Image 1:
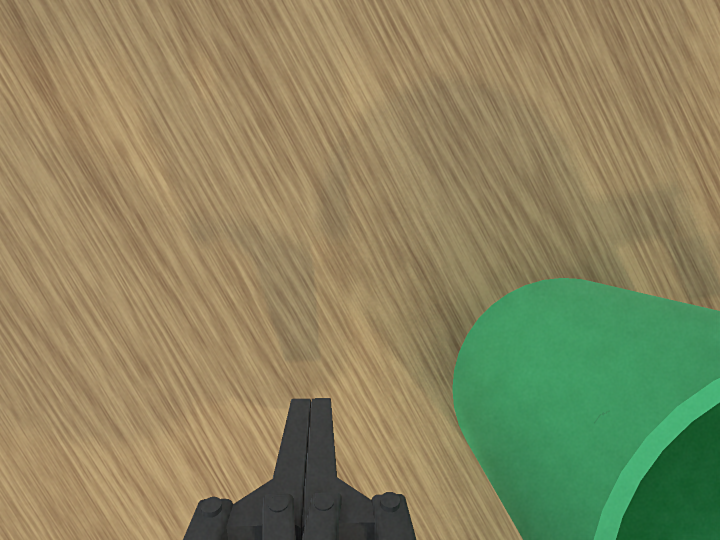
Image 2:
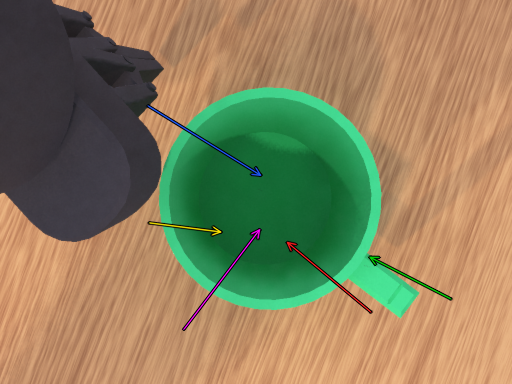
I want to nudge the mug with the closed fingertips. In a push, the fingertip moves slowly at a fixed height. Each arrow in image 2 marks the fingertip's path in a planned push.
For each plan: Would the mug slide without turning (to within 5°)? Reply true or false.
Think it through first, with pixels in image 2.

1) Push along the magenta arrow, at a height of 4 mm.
Center of mass: (277, 206)
Path: (183, 329) to (259, 229)
Looking along the push, its line passes 2 mm right of the center of mass.
That leaves almost no lever to turn it.
Answer: true
